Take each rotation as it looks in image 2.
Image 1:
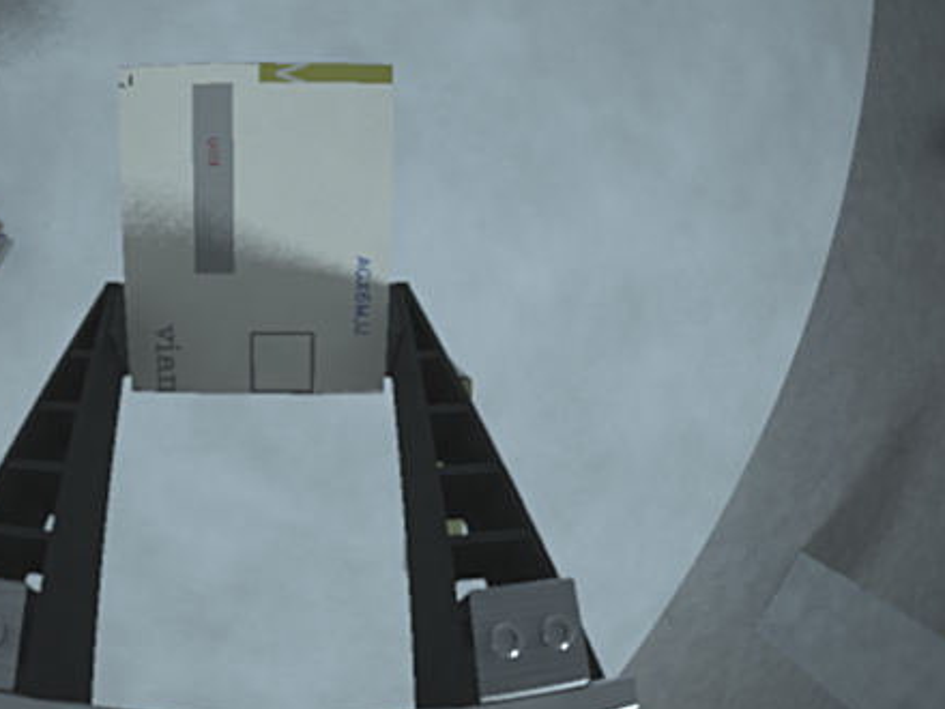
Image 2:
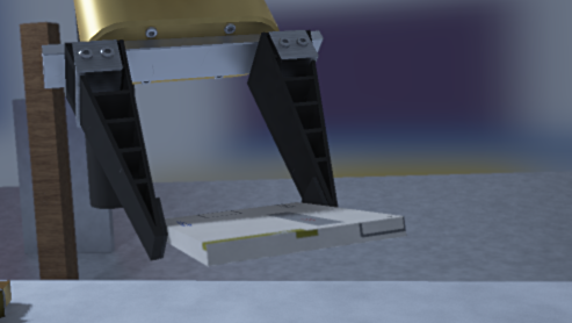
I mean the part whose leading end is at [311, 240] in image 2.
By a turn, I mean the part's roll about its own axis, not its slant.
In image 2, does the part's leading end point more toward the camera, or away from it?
toward
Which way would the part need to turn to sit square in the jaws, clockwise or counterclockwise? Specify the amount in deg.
counterclockwise, 0.8 degrees
